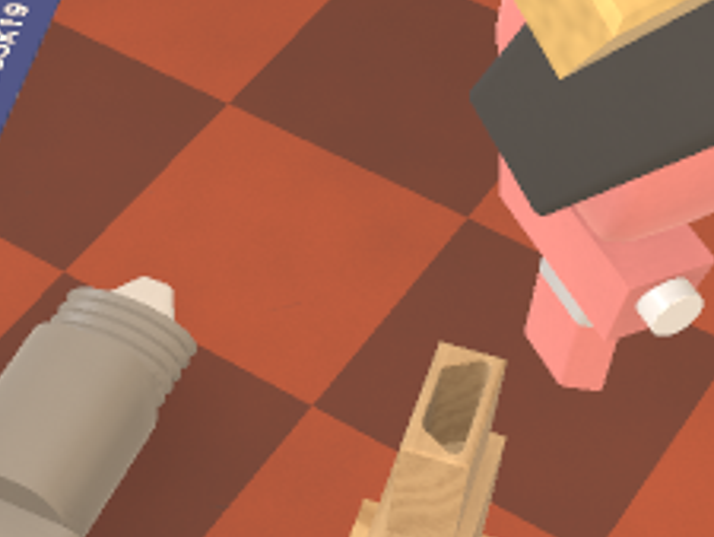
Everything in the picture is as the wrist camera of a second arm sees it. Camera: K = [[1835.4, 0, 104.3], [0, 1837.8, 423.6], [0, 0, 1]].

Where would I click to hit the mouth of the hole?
[454, 401]

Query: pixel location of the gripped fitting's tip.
[557, 354]

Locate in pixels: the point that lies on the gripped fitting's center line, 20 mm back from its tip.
[589, 235]

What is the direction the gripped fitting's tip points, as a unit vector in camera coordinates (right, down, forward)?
[0.03, 0.60, 0.80]

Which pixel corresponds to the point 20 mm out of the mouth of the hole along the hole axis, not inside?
[476, 293]

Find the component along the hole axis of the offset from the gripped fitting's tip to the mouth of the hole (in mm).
12.8 mm

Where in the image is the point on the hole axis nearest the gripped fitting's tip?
[468, 334]

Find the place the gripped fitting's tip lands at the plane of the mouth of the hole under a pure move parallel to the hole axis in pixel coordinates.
[539, 421]

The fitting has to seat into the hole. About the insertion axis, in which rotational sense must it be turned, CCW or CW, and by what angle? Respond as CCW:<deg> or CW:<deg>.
CW:43

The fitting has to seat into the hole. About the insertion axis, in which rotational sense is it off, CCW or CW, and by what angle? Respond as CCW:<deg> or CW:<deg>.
CCW:43
